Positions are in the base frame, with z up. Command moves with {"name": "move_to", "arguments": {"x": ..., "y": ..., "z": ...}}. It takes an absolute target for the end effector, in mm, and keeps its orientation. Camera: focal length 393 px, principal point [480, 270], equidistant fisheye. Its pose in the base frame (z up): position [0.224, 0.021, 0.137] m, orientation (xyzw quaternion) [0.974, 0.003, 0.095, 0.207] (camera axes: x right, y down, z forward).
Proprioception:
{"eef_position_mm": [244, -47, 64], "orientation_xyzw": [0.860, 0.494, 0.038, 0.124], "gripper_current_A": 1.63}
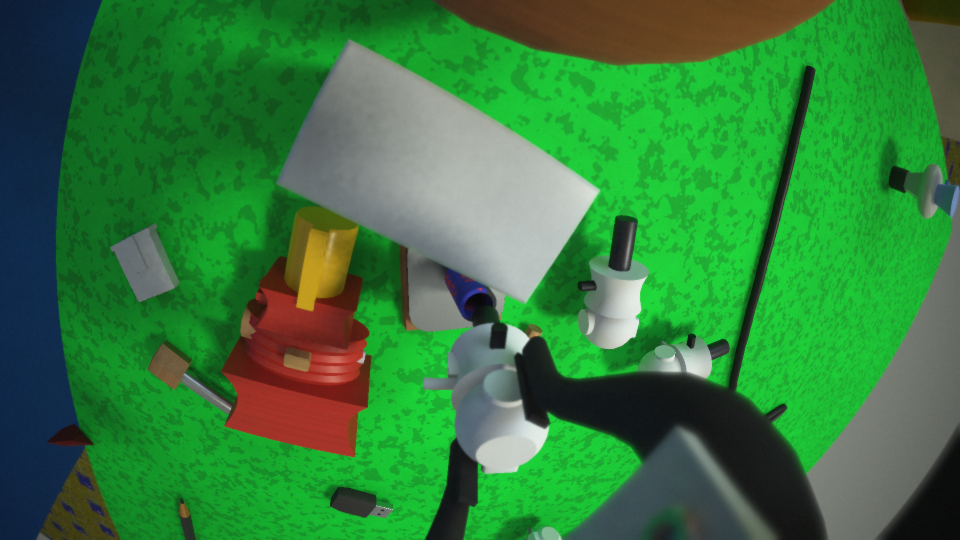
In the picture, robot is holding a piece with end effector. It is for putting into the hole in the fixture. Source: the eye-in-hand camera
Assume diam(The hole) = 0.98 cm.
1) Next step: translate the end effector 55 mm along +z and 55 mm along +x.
{"name": "move_to", "arguments": {"x": 299, "y": -47, "z": 119}}
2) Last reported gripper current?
1.63 A
